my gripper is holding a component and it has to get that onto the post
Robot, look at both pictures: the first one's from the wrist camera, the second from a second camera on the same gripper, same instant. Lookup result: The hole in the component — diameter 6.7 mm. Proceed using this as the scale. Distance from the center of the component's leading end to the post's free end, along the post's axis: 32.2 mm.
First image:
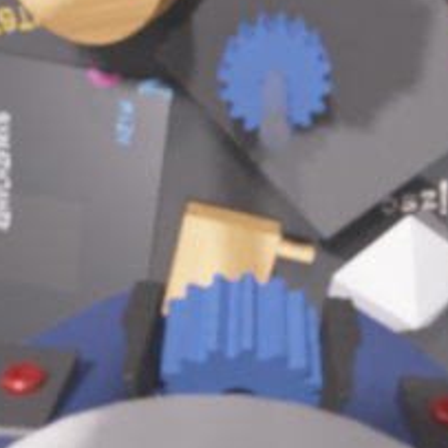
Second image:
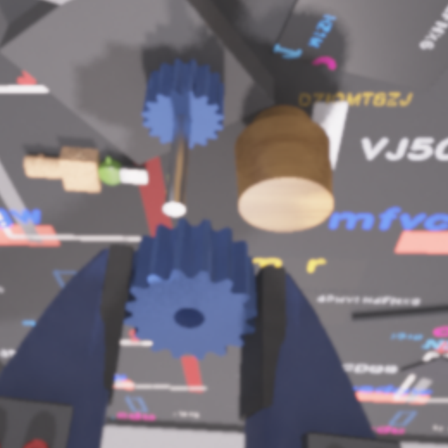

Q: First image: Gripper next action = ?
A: Swing the component's rear end 16.7 degrees to the near side, pivoting on its leading end. Shift the component 4.8 mm right and 25.6 mm to the near side. Then slide it straight on.
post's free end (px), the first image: (274, 133)
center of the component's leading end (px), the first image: (240, 323)
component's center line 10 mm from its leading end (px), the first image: (239, 368)
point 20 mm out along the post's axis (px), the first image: (274, 170)
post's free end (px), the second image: (174, 209)
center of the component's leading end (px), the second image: (193, 264)
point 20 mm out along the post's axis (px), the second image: (168, 267)
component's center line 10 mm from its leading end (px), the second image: (190, 296)
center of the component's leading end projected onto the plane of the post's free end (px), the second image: (200, 159)
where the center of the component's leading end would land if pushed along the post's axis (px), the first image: (246, 240)

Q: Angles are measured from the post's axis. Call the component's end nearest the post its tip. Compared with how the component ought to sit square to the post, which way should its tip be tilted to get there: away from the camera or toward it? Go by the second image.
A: Toward it

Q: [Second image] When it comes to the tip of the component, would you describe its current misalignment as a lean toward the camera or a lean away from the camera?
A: Away
